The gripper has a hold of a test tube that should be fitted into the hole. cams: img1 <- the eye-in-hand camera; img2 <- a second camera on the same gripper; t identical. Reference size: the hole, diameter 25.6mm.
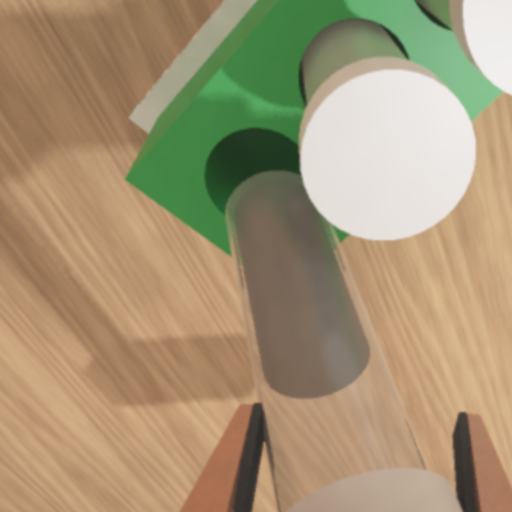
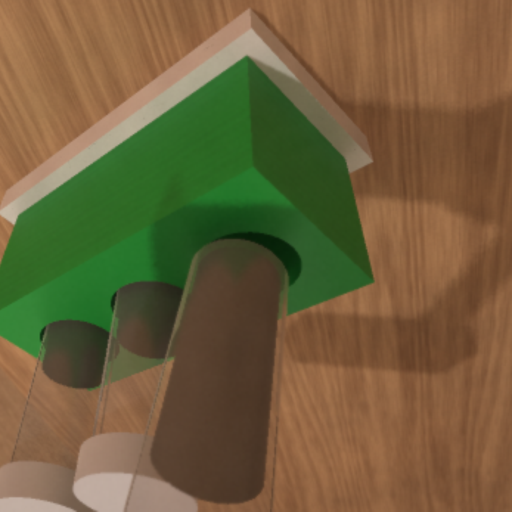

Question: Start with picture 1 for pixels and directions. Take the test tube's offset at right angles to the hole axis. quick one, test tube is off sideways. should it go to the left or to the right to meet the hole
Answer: to the left
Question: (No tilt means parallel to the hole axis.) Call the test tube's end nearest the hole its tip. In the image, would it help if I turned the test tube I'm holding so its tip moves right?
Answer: Yes
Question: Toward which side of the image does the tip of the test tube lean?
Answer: Left
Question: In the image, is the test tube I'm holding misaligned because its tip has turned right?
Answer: No
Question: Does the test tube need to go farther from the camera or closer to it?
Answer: Closer to the camera, by 5 mm.
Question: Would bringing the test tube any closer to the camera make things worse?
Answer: No
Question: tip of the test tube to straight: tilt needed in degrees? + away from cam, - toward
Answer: +7.4°
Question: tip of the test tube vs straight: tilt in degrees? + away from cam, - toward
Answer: -7.4°
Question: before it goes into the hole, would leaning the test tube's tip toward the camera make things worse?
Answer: yes
